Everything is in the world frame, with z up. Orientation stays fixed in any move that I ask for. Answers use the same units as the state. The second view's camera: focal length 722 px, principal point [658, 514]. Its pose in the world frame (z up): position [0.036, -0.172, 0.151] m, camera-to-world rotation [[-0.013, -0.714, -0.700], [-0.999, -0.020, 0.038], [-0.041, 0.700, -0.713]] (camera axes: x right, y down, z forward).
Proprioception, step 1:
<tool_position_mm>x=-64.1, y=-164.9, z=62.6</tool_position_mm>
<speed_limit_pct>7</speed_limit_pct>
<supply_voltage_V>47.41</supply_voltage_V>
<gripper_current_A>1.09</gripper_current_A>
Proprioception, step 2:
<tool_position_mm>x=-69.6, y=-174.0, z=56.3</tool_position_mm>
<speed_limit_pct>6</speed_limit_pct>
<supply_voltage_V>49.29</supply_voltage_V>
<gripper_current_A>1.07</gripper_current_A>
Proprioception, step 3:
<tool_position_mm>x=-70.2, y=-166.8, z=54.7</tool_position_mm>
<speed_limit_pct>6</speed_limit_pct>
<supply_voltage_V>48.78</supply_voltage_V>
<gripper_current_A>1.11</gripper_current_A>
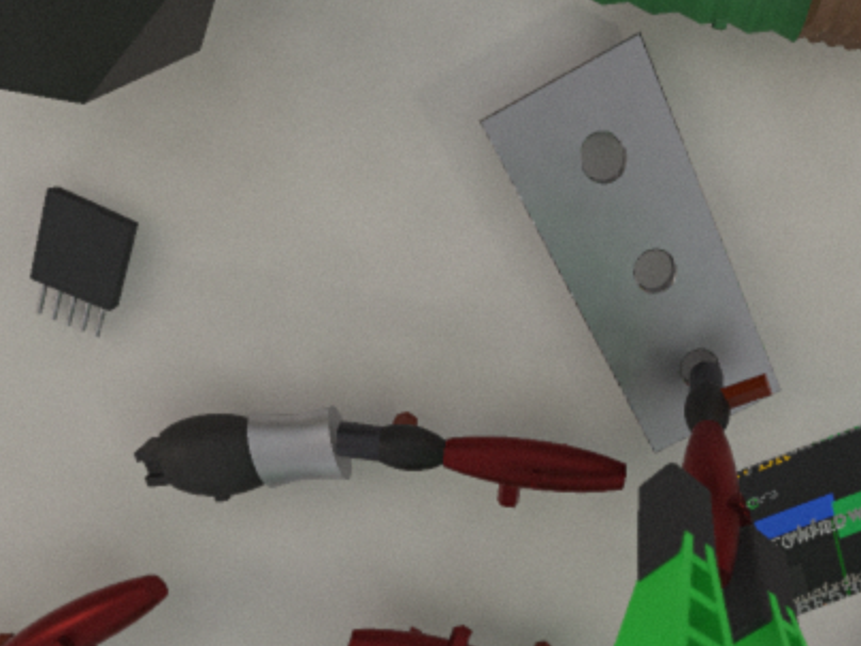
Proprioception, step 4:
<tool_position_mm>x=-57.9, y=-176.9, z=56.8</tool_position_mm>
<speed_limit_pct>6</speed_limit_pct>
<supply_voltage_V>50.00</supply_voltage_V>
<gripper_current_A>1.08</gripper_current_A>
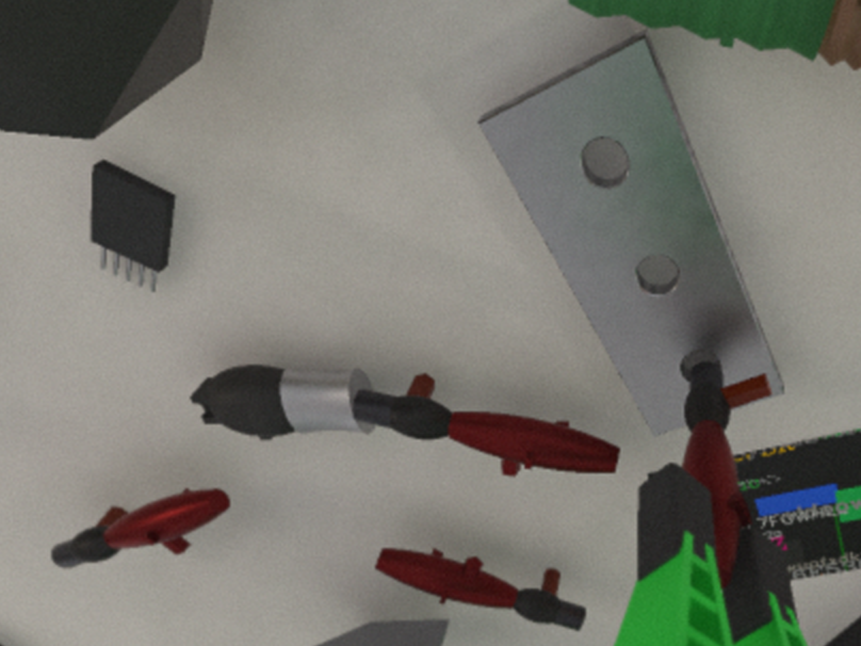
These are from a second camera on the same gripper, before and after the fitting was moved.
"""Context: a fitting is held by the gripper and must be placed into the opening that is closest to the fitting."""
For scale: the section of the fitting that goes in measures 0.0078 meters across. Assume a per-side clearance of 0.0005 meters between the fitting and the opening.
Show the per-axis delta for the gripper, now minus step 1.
x=6.2, y=-12.0, z=-5.8

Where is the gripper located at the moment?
x=-57.9, y=-176.9, z=56.8

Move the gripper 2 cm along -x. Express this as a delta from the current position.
x=-20.0, y=0.0, z=0.0

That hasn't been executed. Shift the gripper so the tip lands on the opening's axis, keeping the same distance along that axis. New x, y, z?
x=-56.7, y=-175.5, z=56.8

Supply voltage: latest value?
50.00 V
